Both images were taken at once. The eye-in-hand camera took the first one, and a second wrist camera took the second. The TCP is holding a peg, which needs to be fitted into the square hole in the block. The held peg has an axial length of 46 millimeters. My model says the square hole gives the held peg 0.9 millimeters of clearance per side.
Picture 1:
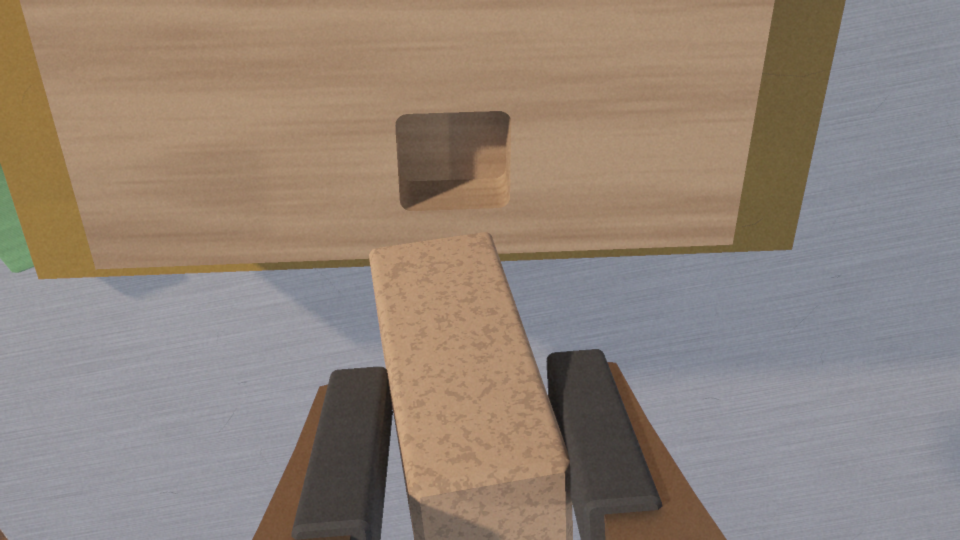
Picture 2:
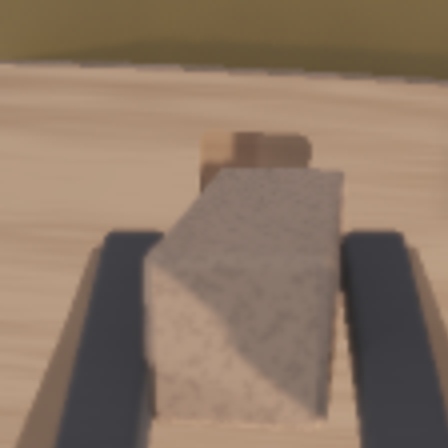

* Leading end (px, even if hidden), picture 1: [434, 286]
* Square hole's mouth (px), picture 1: [454, 162]
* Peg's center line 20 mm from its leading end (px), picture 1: [457, 377]
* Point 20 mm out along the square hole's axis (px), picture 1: [459, 231]
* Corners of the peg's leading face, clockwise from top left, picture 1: [375, 250], [483, 234], [489, 320], [387, 336]
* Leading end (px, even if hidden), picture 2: [282, 228]
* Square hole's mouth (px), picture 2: [253, 188]
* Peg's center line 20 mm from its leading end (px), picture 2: [266, 269]
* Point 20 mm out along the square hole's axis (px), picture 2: [253, 208]
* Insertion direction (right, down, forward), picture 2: [0.00, -0.18, 0.98]
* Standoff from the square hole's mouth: 0.0334 m
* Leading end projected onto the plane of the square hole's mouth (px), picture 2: [277, 190]
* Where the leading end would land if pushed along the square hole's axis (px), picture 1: [429, 162]

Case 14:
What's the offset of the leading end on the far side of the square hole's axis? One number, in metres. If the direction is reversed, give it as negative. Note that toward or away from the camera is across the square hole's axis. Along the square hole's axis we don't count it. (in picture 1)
-0.0003

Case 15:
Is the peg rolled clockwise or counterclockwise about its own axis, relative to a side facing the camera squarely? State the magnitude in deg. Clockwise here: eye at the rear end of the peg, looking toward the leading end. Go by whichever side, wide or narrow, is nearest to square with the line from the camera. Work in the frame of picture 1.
7° clockwise

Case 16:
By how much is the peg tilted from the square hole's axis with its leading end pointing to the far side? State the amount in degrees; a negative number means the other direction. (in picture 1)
3

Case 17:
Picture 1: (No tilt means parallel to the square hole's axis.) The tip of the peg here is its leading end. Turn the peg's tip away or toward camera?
toward

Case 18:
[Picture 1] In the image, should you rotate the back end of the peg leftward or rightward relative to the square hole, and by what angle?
Leftward, 7°

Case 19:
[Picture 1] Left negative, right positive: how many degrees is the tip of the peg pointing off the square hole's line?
-7°

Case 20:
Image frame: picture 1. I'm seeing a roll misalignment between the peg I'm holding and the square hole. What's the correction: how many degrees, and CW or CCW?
3° CW

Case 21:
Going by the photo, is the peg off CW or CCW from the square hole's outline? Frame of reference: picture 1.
It's off 3° CCW.

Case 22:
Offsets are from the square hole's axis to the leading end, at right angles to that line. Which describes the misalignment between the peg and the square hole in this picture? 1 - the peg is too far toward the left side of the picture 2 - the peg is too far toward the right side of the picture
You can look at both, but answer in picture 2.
2
